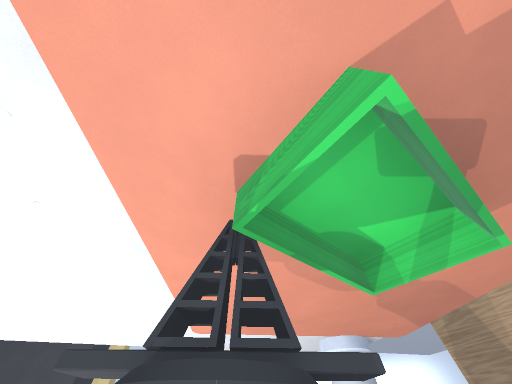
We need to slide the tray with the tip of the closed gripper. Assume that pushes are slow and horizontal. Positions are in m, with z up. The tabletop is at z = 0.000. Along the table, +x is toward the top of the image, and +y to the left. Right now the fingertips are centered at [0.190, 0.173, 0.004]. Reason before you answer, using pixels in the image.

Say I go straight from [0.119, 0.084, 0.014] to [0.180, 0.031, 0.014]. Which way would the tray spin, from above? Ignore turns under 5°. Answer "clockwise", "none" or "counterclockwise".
Center of mass: [360, 210]
Path: [337, 283] to [434, 243]
Looking along the push, its line passes 0.067 m right of the center of mass.
Pushing on the right turns it counterclockwise.
Answer: counterclockwise
